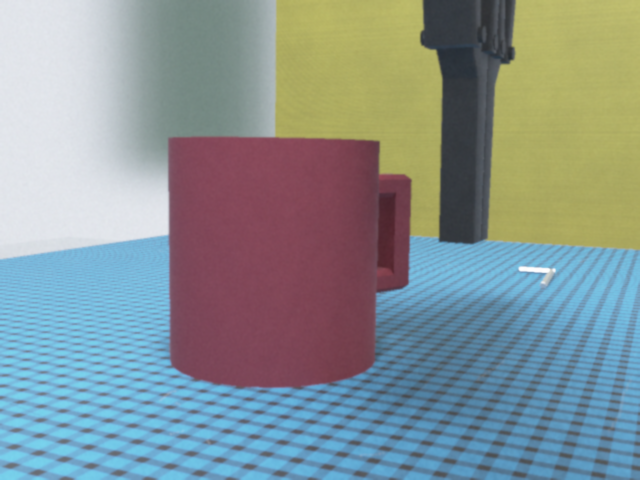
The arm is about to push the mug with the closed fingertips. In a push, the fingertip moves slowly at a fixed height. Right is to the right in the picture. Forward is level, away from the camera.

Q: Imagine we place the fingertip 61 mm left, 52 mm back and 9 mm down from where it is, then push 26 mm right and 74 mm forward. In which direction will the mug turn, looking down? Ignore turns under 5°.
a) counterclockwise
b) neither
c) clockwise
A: a
